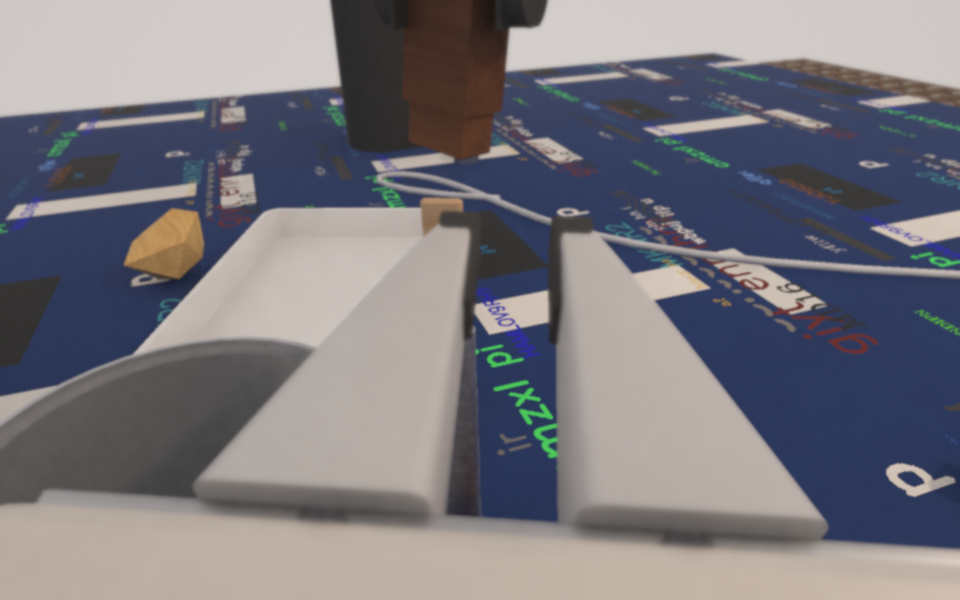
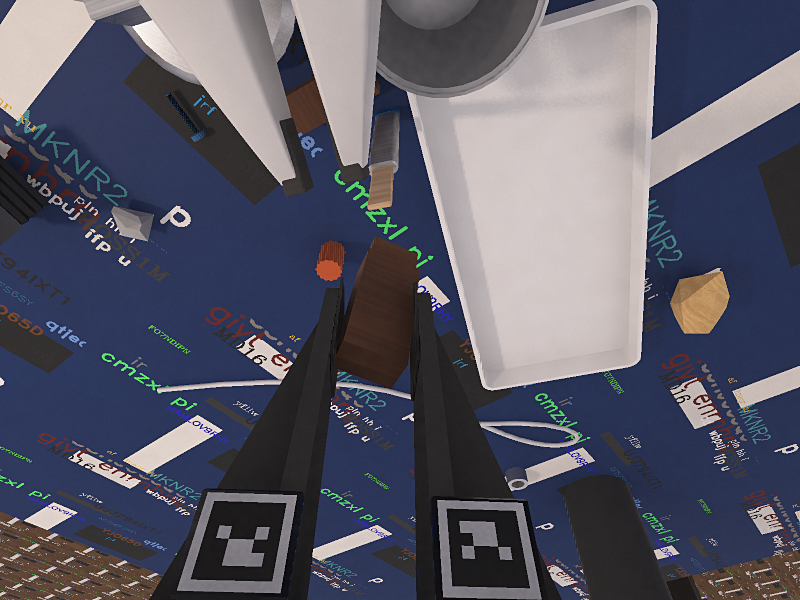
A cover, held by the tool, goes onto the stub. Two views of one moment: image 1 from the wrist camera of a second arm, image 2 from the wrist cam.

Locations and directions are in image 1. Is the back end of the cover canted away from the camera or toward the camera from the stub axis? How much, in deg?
toward, 1°

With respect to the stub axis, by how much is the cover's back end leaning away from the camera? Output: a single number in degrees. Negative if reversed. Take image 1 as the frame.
-1

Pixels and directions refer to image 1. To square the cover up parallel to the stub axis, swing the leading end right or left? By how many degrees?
right, 6°

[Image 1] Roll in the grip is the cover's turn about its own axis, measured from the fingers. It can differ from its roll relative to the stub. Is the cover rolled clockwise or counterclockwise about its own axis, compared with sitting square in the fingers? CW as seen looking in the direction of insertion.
clockwise

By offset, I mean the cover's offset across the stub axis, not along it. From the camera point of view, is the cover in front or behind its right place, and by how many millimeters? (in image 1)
Behind, 15.6 mm

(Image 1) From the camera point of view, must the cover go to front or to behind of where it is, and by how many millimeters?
To front, 15.6 mm

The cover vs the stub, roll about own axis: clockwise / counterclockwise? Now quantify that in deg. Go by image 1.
clockwise, 37°

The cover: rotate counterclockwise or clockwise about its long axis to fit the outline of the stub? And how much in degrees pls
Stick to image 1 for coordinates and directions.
counterclockwise, 37°
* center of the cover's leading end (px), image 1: x=448, y=147
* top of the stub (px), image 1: x=441, y=199
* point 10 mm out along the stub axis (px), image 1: x=438, y=148
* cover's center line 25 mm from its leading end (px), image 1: x=456, y=19
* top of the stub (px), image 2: x=379, y=206
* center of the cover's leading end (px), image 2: x=391, y=255
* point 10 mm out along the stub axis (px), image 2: x=378, y=221
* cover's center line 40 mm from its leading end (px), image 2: x=374, y=338
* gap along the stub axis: 5.7 mm
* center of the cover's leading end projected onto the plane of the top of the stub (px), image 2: x=392, y=246
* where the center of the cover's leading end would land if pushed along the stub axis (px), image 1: x=450, y=173

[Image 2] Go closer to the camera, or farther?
Closer.

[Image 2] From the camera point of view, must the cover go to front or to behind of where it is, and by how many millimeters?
To front, 14.9 mm

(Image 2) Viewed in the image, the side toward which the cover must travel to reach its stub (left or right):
Left

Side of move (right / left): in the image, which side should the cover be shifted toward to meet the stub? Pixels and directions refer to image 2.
Left
